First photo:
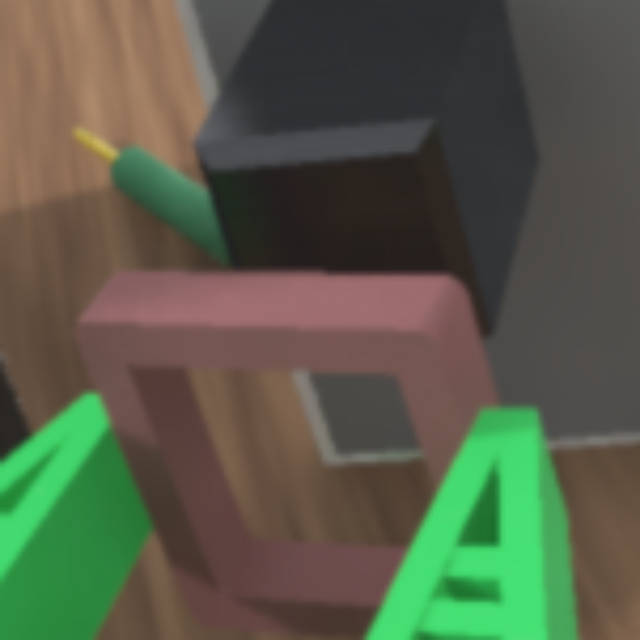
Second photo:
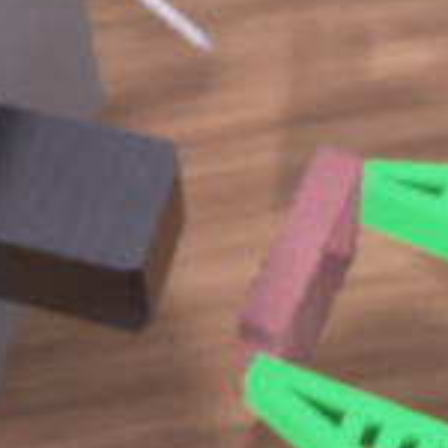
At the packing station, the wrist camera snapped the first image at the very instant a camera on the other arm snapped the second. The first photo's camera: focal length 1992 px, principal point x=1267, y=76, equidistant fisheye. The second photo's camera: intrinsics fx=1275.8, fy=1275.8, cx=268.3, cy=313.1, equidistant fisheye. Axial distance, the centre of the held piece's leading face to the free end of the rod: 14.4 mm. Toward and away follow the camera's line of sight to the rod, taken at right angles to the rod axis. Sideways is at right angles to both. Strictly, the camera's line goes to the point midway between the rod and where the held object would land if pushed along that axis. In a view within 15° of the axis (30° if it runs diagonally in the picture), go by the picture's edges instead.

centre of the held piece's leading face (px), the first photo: x=332, y=435
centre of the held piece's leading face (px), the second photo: x=280, y=274
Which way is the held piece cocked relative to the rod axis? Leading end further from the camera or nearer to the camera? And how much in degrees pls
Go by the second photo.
further, 4°
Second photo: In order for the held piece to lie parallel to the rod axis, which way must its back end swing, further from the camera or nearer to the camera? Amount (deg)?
further, 4°
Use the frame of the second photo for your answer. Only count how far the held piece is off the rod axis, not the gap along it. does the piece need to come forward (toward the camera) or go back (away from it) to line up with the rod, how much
forward, 4.7 mm
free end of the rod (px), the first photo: x=338, y=254
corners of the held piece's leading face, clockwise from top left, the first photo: x=108, y=268, x=464, y=272, x=558, y=590, x=227, y=570
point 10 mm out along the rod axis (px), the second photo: x=243, y=260
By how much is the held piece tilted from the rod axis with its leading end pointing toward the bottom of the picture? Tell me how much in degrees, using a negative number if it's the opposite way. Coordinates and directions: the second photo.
-8
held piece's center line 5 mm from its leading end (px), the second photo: x=317, y=288
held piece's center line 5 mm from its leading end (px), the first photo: x=305, y=485
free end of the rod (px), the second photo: x=165, y=242
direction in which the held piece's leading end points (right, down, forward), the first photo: [-0.01, -0.49, 0.87]
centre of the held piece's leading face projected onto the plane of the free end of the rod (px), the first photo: x=375, y=305
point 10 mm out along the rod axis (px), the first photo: x=306, y=341
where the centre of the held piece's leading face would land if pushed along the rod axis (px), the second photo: x=171, y=248
